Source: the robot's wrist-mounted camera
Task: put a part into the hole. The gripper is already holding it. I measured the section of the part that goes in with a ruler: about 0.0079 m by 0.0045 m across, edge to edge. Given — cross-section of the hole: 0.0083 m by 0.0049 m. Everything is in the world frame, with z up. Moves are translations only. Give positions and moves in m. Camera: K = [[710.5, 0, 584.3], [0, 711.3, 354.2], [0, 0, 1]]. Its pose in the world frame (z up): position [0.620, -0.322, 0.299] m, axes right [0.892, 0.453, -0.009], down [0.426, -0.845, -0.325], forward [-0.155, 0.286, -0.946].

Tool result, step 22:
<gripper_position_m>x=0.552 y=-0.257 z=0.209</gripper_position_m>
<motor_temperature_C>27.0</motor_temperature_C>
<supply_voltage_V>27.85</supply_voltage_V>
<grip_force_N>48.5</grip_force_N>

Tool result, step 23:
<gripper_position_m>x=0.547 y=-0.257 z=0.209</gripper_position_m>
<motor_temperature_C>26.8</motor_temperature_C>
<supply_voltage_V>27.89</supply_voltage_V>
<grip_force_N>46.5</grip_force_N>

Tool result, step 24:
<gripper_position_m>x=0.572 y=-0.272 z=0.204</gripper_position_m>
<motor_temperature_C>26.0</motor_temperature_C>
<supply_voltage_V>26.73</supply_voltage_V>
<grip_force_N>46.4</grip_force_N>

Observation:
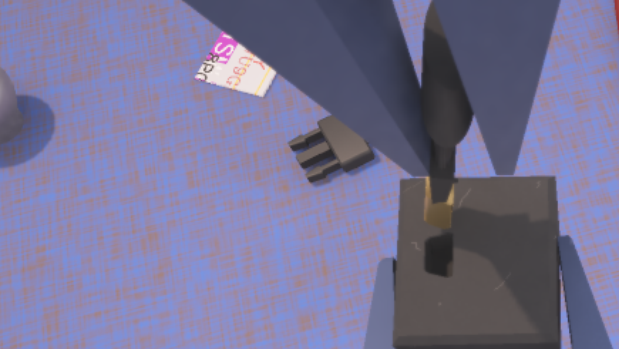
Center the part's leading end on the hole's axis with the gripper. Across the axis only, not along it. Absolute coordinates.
x=0.575 y=-0.278 z=0.203
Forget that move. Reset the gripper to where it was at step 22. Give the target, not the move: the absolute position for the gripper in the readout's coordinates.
x=0.552 y=-0.257 z=0.209
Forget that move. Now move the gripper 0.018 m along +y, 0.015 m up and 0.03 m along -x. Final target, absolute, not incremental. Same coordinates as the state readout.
x=0.542 y=-0.254 z=0.219
